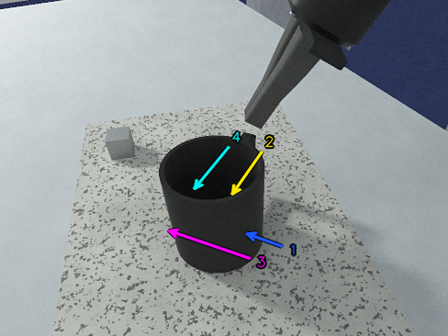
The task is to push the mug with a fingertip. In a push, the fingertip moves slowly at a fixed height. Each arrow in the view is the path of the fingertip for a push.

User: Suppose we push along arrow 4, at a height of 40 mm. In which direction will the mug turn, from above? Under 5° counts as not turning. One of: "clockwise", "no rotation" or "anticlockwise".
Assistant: anticlockwise

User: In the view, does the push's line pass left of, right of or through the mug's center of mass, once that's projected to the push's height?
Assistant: Left of it

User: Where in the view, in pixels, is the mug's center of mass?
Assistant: (220, 204)
